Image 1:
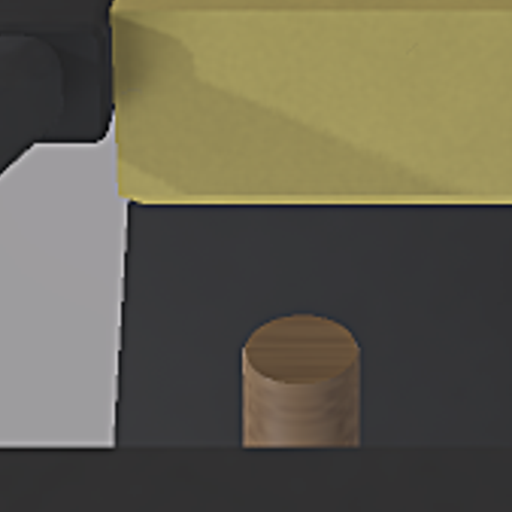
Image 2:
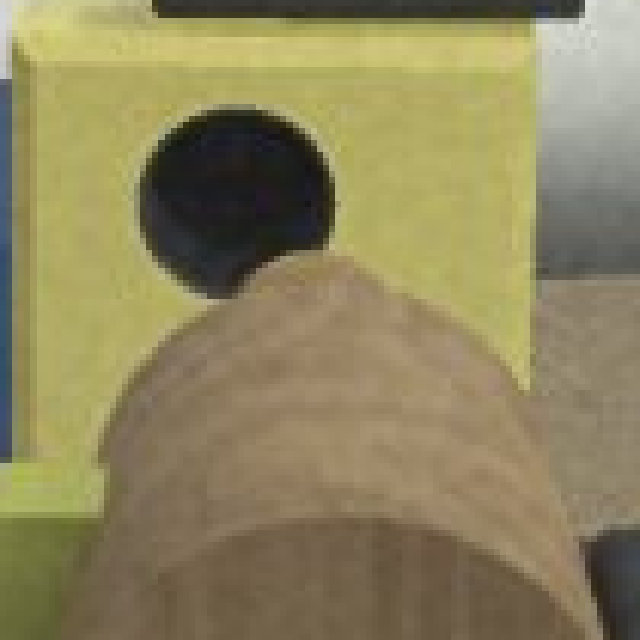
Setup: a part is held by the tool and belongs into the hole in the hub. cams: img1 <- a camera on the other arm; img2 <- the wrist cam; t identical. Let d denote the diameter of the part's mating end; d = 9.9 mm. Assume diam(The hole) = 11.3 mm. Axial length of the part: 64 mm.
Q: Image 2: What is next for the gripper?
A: Move the part 0.0044 m left and 0.0026 m up in the image. Then guide it straight in.

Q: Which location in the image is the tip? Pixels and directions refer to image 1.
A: (301, 348)

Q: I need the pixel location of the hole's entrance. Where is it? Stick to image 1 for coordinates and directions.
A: (270, 94)

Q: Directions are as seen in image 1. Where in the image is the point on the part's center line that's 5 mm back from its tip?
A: (301, 400)

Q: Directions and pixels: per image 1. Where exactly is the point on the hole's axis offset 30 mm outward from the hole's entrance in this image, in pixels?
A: (274, 404)

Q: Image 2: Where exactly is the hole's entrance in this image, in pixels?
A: (236, 204)

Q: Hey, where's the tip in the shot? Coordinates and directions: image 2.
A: (312, 335)

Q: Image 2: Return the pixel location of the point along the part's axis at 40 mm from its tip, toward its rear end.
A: (327, 577)

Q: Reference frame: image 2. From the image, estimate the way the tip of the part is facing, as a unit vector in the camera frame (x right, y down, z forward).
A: [-0.01, -0.23, 0.97]

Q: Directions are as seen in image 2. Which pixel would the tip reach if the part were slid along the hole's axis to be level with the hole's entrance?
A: (307, 244)

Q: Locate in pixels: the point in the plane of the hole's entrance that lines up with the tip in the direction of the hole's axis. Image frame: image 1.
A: (299, 120)

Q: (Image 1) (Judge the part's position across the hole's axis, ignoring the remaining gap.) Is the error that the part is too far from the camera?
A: No

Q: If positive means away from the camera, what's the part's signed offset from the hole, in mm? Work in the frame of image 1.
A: -4.5 mm
